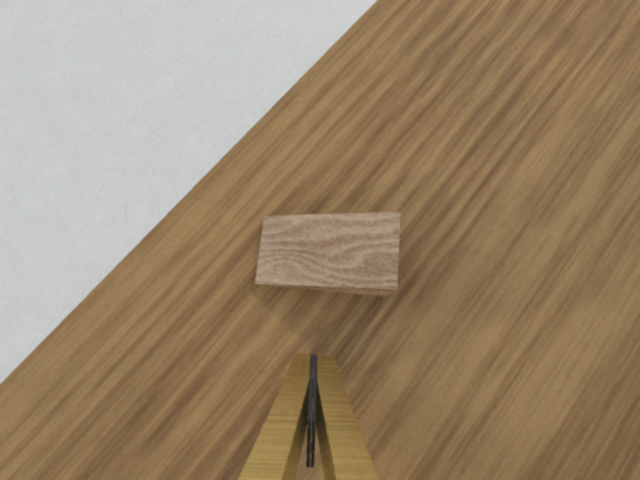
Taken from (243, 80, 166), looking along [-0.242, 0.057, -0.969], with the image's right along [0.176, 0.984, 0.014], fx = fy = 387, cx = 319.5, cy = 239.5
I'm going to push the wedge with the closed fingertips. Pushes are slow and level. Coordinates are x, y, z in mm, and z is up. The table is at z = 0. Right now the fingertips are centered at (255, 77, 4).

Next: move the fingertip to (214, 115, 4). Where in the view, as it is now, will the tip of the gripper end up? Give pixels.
(384, 255)

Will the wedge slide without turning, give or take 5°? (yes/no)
no

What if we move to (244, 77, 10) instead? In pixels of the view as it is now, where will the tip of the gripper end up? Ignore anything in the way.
(308, 345)
